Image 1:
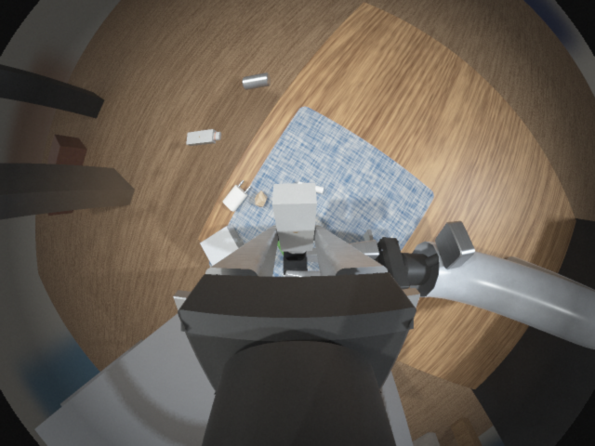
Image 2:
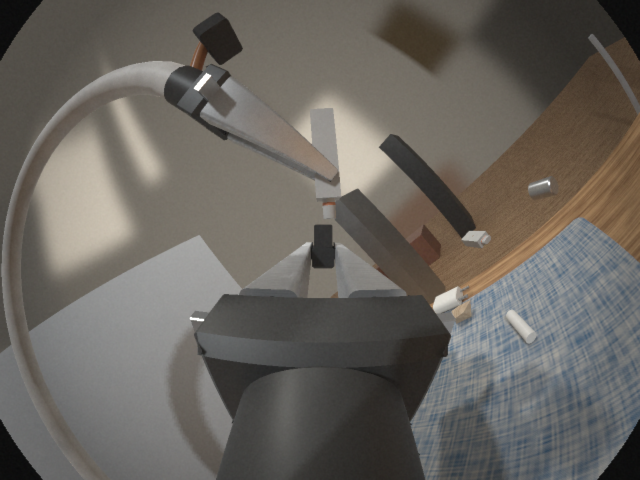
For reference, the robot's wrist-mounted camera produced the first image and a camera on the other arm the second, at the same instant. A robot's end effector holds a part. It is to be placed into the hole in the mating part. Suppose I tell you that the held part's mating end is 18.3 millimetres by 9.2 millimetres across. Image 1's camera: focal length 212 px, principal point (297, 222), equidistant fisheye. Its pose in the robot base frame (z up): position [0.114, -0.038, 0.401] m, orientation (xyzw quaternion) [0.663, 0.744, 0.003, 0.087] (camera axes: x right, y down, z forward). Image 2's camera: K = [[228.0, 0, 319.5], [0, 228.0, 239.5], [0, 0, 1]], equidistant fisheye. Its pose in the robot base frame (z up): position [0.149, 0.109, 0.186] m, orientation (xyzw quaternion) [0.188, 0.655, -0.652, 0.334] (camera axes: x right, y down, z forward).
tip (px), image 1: (297, 249)
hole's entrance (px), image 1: (295, 255)
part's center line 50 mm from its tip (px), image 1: (295, 220)
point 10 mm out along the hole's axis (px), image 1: (294, 250)
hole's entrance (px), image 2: (323, 224)
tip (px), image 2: (329, 218)
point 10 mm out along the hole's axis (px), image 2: (323, 211)
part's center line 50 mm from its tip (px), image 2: (324, 153)
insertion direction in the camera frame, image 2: [0.00, 1.00, 0.10]
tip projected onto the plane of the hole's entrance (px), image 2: (329, 224)
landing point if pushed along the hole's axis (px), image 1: (297, 251)

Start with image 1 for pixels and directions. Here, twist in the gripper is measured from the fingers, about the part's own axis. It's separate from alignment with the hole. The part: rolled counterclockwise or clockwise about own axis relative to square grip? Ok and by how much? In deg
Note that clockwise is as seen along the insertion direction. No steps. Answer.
0 degrees

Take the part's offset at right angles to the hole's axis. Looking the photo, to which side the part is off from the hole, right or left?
Right

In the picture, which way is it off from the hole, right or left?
right

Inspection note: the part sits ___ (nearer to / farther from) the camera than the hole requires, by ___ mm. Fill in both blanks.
Farther from, 5 mm

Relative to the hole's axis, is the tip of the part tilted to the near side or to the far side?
far side
